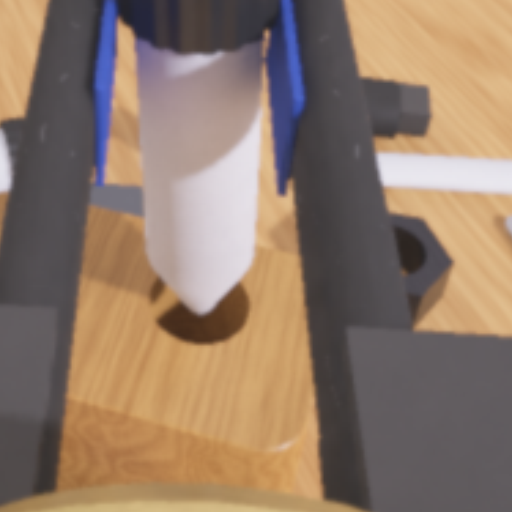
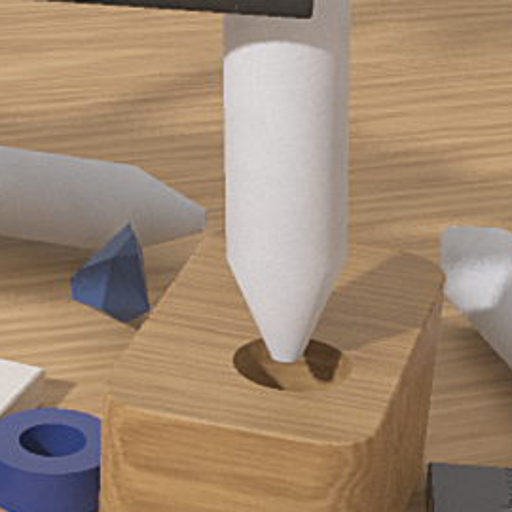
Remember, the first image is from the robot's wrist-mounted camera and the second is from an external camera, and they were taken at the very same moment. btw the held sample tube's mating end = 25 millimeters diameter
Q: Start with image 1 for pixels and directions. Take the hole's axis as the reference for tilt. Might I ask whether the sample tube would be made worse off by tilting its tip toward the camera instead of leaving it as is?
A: No
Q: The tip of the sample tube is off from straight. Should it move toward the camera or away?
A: toward
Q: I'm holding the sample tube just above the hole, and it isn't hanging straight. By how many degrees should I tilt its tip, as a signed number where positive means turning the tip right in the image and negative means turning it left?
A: -3.6°
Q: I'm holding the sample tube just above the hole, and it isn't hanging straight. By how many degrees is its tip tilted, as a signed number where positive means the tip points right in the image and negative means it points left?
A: 3.6°
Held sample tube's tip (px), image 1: (199, 302)
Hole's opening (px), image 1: (199, 302)
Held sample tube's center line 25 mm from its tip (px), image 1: (199, 239)
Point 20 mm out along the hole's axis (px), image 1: (204, 248)
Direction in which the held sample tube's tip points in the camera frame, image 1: [0.06, 0.76, 0.65]
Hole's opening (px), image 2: (292, 363)
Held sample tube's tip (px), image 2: (286, 356)
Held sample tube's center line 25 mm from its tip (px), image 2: (286, 244)
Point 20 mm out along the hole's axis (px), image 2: (299, 277)
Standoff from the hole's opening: 1.6 mm
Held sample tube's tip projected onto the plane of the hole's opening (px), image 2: (286, 363)
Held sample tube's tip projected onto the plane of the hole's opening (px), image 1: (199, 306)
